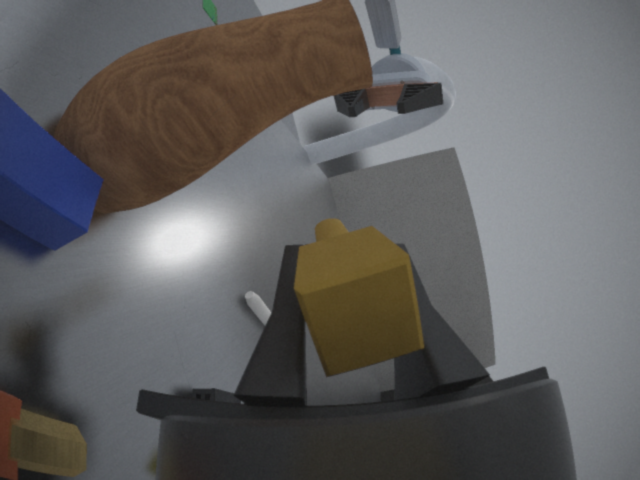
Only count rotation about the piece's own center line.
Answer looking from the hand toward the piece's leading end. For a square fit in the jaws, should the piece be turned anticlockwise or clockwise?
Clockwise
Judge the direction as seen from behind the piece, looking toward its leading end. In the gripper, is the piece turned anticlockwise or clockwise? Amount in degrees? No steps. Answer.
Anticlockwise, 16 deg
